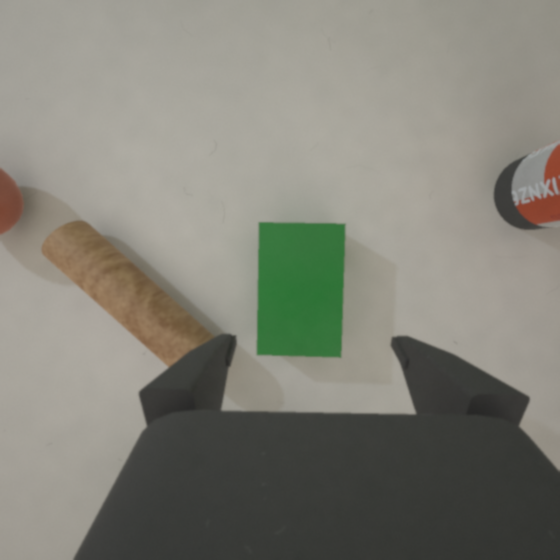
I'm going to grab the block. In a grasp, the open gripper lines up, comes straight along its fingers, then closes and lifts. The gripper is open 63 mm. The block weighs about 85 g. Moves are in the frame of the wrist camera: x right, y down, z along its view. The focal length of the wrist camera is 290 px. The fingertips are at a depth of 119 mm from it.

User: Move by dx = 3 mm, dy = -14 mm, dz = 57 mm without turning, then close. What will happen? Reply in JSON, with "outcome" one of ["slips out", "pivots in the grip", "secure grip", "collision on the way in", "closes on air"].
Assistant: {"outcome": "secure grip"}
